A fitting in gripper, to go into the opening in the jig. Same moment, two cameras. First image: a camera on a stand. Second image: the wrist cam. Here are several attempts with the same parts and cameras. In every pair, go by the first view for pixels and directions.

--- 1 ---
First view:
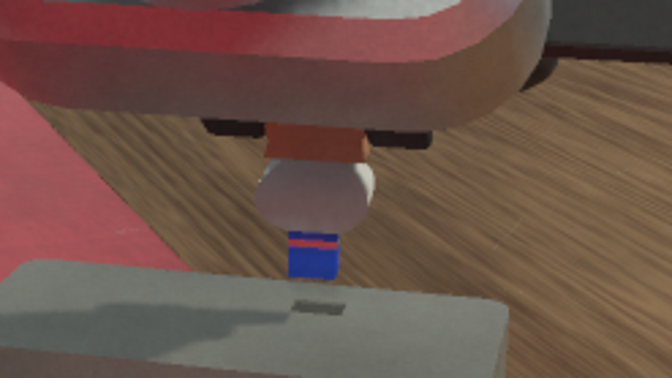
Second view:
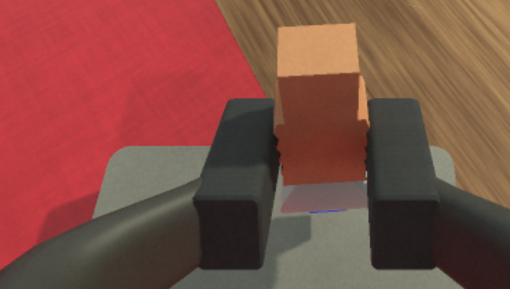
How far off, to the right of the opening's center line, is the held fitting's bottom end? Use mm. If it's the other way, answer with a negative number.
-1
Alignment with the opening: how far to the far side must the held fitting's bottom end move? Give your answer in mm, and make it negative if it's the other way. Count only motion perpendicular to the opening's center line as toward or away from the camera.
4
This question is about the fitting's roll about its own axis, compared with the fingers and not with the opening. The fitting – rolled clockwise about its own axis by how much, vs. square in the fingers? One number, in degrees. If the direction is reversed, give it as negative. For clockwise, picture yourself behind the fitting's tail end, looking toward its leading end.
-4

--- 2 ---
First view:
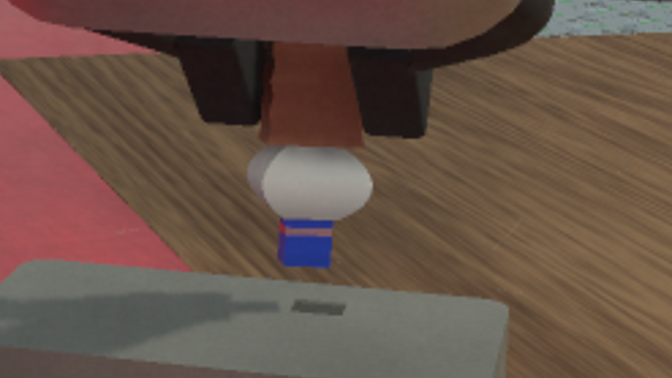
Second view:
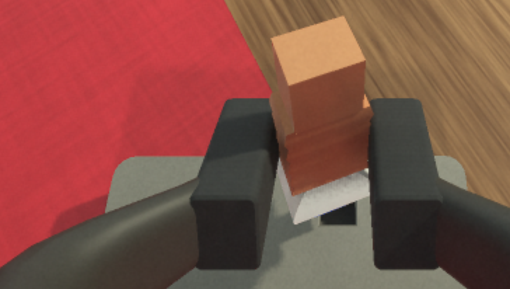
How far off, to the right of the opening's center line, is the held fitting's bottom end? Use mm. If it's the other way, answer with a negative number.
-3
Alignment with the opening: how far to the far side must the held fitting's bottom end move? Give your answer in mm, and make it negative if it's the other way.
-1
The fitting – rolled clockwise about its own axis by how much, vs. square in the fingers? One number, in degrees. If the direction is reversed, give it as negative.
-21

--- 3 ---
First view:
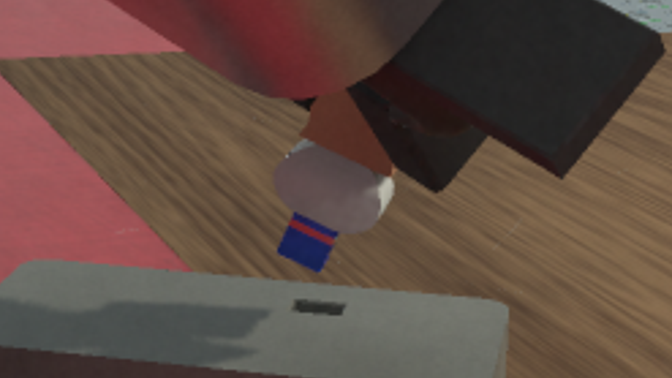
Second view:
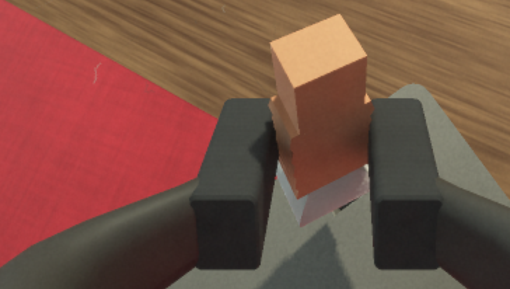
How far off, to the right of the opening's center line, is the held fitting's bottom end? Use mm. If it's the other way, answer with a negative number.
-3
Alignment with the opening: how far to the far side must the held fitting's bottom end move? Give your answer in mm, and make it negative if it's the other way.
2
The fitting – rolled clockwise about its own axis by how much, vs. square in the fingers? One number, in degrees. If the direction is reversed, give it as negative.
-28
